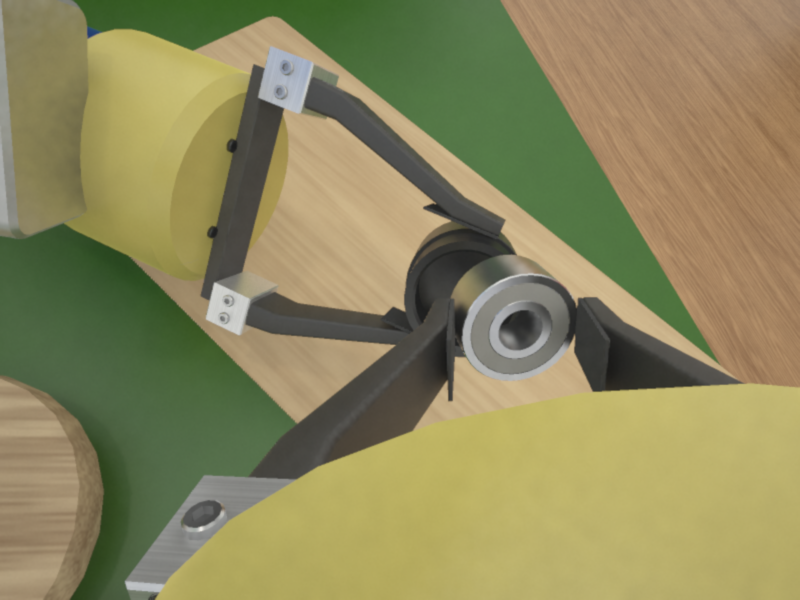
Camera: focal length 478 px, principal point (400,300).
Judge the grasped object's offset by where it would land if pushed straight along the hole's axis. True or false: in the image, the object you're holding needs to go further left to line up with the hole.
True
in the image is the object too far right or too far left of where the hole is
too far right
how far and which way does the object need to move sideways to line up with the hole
12 mm left
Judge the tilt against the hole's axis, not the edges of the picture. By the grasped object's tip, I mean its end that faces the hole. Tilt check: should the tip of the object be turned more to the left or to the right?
right
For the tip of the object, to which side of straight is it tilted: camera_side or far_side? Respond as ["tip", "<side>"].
["tip", "camera_side"]
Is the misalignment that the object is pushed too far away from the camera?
No
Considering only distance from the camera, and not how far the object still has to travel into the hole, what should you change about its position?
Move it farther from the camera
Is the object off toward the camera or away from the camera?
toward the camera
